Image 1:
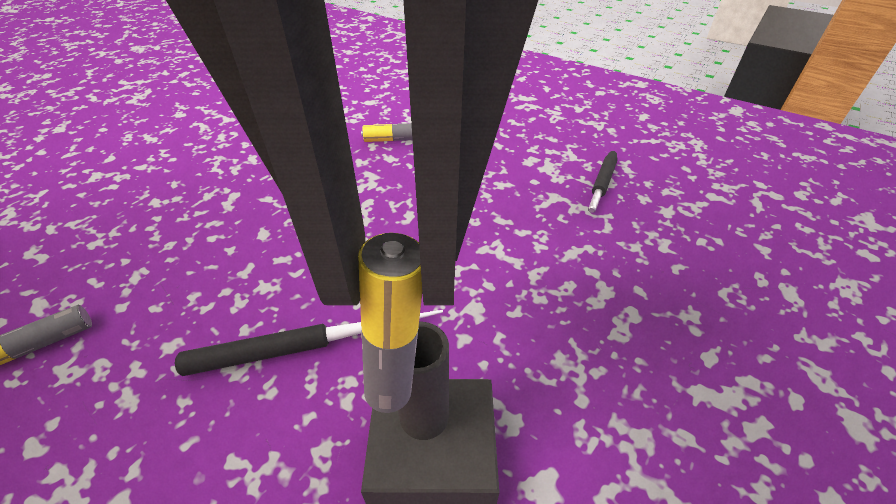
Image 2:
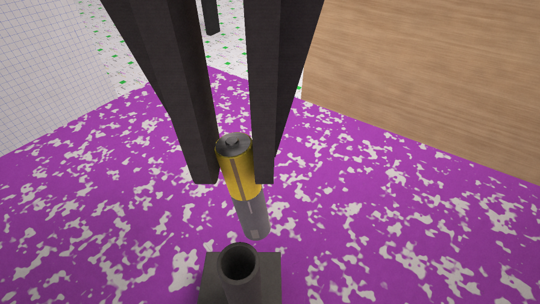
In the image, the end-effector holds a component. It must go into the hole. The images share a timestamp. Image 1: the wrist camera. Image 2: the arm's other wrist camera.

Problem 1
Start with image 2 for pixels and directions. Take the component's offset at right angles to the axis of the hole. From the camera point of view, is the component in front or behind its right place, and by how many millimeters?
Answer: Behind, 11.2 mm

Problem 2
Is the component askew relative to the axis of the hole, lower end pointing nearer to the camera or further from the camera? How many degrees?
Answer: Nearer, 1.4°

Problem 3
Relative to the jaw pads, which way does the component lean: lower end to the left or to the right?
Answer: Right

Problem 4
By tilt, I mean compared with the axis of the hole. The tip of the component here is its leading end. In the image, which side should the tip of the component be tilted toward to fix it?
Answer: Left

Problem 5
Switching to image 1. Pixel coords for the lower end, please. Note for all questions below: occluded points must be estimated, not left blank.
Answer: [387, 391]

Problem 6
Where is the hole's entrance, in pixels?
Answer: [418, 345]

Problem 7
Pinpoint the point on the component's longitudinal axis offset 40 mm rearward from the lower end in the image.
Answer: [392, 271]

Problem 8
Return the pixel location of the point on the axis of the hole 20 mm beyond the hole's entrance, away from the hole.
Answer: [413, 292]

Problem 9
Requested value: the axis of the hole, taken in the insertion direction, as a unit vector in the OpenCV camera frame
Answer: [0.00, 0.71, 0.70]

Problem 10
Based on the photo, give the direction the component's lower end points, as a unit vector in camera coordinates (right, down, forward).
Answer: [-0.11, 0.71, 0.70]

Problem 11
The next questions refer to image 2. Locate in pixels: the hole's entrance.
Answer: [238, 261]

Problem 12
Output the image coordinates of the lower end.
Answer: [257, 228]

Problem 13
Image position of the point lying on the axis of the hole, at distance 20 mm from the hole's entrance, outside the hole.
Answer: [232, 233]

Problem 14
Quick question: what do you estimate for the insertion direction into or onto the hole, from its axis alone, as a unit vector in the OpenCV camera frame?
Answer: [0.00, 0.71, 0.70]

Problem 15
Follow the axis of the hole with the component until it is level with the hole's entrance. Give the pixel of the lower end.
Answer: [257, 229]

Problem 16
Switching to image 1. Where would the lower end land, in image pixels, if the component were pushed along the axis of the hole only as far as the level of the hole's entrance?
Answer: [388, 392]

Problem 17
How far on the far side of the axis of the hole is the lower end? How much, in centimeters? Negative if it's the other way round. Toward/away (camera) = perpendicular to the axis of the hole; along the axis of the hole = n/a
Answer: -1.11

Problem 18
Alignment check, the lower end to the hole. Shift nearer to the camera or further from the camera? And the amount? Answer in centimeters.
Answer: Further, 1.11 cm

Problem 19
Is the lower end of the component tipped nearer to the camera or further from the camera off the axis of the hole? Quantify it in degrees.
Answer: Further, 1.4°
